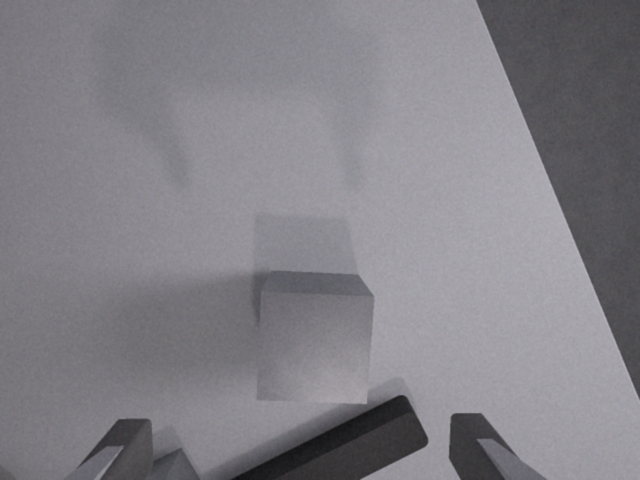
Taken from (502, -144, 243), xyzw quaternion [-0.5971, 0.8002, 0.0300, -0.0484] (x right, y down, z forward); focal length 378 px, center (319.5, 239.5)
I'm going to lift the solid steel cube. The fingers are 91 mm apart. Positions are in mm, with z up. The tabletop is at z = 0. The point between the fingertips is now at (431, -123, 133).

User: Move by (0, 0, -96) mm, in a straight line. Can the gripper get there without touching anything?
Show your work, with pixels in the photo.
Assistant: Path of the gripper's tip: (303, 439) to (303, 331)
Height above the table: 133 mm to 37 mm
Nothing is in the way.
Answer: Yes.

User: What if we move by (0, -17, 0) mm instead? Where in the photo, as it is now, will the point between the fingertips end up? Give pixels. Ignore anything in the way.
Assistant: (357, 423)

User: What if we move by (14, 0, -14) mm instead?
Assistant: (292, 377)

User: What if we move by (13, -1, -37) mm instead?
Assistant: (296, 352)

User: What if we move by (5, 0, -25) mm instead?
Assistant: (299, 384)
